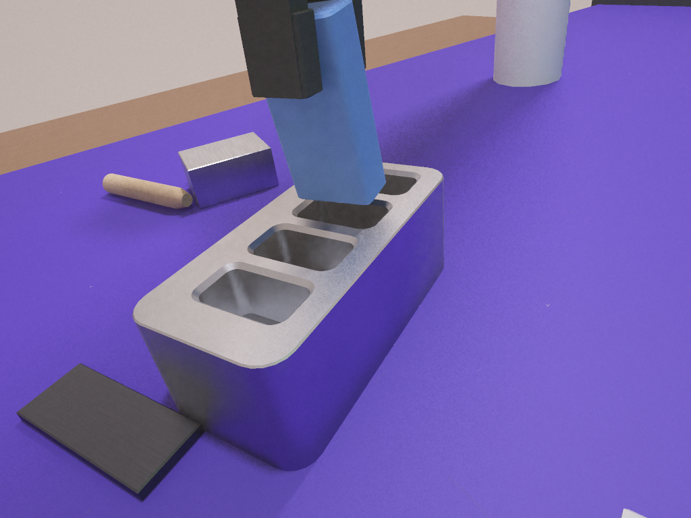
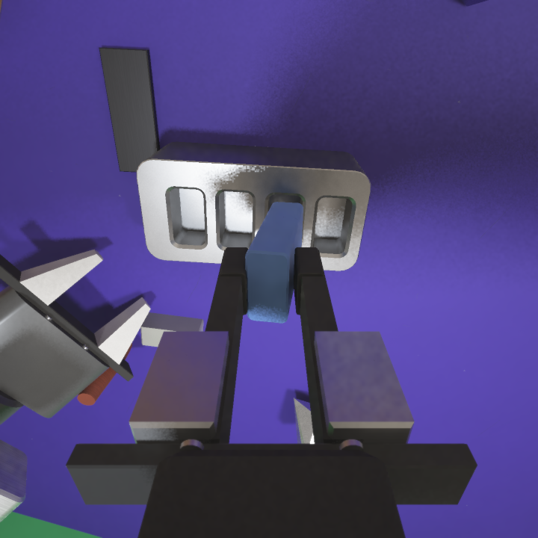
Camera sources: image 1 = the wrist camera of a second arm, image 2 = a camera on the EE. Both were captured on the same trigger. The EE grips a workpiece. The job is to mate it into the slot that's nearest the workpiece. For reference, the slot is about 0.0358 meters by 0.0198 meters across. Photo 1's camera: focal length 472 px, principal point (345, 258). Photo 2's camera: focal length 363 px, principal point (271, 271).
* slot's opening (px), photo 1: (341, 208)
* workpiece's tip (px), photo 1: (341, 190)
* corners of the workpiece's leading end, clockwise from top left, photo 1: (317, 177), (385, 182), (369, 205), (298, 198)
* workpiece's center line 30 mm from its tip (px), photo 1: (323, 121)
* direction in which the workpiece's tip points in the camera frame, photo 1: [0.21, 0.76, 0.62]
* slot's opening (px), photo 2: (283, 225)
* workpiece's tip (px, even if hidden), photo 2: (286, 230)
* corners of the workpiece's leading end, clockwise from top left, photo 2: (273, 202), (302, 204), (299, 256), (272, 254)
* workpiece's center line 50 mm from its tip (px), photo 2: (273, 270)
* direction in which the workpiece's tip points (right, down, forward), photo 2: [0.16, -0.46, 0.87]
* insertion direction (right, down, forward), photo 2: [0.04, -0.50, 0.86]
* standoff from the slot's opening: 7.4 mm
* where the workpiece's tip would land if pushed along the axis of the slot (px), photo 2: (286, 225)
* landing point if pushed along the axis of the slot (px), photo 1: (344, 206)

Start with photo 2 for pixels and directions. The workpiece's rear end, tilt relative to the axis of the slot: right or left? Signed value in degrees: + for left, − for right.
7

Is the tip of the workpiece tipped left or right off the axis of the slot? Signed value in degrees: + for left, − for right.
-7

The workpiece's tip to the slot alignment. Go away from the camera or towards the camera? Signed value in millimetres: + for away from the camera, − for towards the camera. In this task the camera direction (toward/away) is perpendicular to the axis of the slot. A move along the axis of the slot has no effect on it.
-0.2

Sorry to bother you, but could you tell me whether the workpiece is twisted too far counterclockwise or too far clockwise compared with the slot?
Counterclockwise

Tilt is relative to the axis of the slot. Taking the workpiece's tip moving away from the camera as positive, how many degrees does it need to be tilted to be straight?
-2°

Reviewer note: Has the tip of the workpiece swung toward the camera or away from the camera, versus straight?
The tip has swung 2° away from the camera.

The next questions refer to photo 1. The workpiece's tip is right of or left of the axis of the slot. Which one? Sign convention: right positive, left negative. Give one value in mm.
1.1

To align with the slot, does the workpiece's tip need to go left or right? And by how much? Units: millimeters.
left, 1.1 mm
